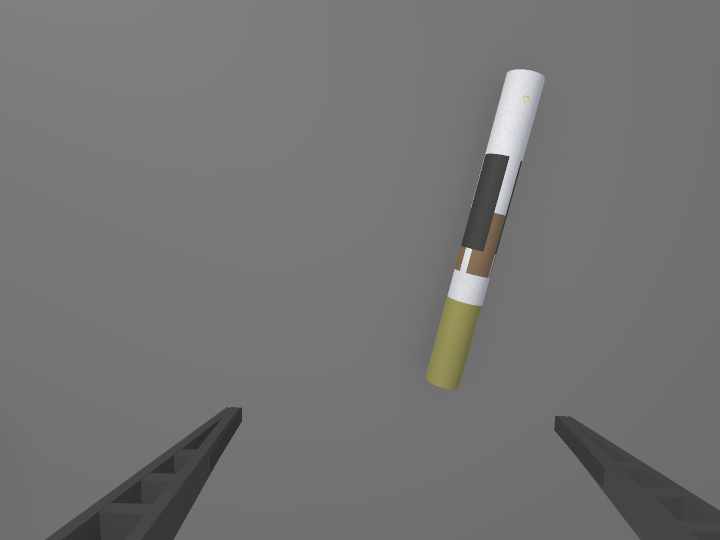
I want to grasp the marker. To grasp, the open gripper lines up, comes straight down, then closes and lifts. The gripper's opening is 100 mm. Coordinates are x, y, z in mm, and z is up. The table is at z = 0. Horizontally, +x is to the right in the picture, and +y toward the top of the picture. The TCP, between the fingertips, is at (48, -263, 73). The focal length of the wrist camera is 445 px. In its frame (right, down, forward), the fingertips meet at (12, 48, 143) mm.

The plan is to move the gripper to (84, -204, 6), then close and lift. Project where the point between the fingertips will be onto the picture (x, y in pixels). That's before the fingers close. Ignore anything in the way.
(467, 226)

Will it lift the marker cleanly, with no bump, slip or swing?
Yes
